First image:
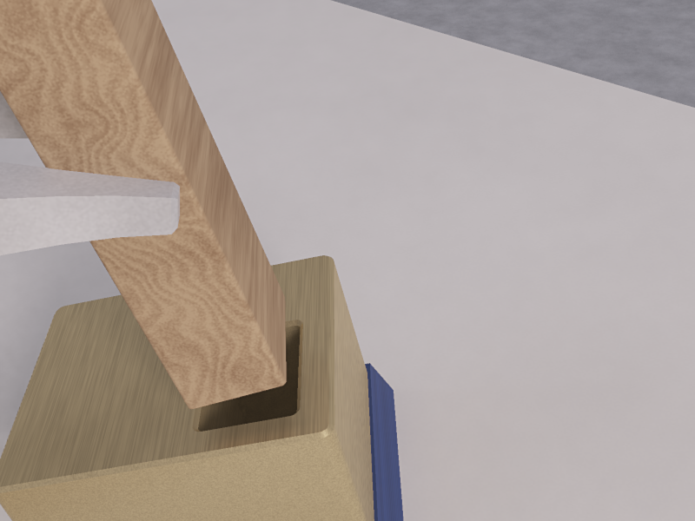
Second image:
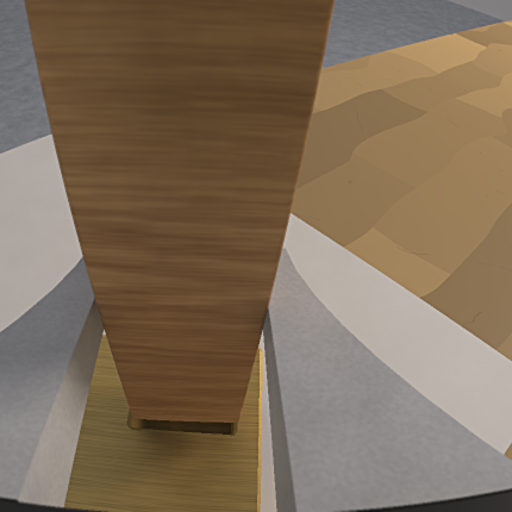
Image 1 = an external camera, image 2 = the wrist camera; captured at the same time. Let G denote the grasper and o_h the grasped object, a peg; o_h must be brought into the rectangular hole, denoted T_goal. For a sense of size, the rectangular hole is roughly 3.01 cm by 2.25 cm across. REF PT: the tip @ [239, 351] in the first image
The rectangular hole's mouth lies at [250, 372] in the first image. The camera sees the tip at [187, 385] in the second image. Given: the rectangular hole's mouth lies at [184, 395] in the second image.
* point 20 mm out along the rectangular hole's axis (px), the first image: [223, 307]
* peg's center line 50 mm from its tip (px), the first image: [147, 172]
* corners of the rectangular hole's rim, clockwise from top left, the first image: [210, 338], [299, 321], [295, 411], [196, 429]
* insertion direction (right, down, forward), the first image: [0.23, 0.78, 0.58]
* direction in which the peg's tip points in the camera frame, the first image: [0.29, 0.75, 0.60]
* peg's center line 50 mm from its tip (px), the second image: [185, 294]
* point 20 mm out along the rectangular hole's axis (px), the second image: [181, 365]
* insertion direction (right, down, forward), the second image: [-0.02, 0.68, 0.73]
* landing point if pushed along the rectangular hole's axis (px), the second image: [187, 396]
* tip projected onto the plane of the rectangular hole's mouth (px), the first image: [249, 375]
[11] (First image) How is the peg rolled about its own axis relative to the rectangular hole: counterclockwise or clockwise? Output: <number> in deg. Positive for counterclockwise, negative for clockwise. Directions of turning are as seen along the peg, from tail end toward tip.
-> +2
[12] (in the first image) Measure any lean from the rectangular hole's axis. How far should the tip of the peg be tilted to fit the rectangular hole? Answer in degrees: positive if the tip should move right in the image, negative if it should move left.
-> -4°
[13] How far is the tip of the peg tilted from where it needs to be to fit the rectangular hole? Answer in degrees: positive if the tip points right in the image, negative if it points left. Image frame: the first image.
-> +4°
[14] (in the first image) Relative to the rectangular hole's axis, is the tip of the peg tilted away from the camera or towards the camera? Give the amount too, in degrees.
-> 0°
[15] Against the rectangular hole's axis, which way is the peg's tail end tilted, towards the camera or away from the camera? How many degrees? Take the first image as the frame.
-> 0°
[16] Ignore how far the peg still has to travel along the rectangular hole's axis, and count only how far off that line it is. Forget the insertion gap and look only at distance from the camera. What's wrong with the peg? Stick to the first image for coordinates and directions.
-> Too close to the camera.
